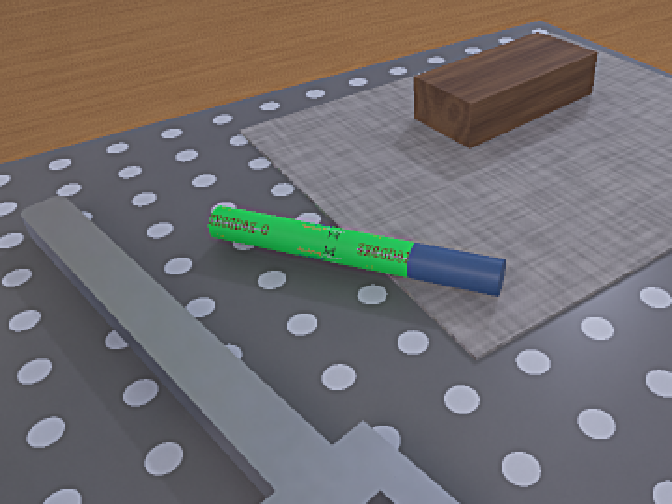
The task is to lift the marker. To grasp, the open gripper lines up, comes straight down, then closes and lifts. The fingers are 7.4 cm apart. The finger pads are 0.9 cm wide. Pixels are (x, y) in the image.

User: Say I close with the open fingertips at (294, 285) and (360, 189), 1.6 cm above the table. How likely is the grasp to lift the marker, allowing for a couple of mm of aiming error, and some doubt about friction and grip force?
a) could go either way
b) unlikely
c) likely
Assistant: b
